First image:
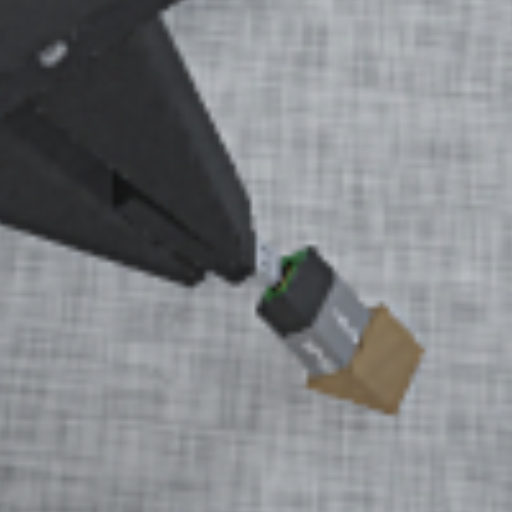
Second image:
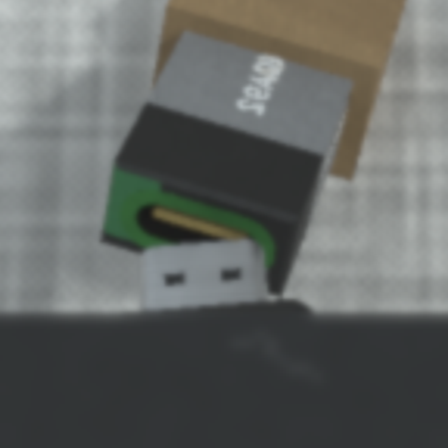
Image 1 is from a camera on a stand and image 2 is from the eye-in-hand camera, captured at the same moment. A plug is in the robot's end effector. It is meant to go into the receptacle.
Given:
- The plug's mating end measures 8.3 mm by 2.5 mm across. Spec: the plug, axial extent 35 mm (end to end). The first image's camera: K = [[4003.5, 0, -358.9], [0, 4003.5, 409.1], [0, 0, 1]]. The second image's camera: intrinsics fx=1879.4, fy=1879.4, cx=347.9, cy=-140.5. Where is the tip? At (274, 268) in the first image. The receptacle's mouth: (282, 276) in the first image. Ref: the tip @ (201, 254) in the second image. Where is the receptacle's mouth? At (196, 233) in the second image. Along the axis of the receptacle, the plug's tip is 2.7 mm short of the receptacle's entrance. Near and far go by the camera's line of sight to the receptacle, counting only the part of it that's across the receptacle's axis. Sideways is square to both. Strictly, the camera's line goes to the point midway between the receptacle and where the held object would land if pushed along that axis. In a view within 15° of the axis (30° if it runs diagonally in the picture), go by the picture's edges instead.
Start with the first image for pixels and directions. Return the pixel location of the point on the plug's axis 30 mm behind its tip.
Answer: (145, 191)
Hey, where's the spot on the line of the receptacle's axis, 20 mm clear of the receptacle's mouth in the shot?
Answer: (209, 194)
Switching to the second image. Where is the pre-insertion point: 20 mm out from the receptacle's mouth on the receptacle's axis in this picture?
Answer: (99, 445)
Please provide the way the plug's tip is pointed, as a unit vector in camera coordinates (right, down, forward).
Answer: [-0.11, -0.54, 0.83]
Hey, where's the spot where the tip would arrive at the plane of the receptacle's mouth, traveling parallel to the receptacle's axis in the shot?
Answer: (212, 229)
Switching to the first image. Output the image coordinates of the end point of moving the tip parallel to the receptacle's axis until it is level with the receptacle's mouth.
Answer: (283, 279)
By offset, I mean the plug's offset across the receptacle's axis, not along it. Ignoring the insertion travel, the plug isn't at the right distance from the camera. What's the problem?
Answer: It's too close to the camera.
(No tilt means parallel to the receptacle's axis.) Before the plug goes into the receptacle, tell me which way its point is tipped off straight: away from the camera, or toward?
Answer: Away
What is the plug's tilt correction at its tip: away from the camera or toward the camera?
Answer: The tip needs 14° toward the camera.
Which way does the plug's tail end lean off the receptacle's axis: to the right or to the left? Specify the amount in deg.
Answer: Left, 14 degrees
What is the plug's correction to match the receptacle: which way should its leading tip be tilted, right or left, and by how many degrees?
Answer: Left, 14 degrees
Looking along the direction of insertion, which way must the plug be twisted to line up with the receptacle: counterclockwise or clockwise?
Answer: clockwise
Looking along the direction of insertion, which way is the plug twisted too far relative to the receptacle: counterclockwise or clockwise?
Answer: counterclockwise
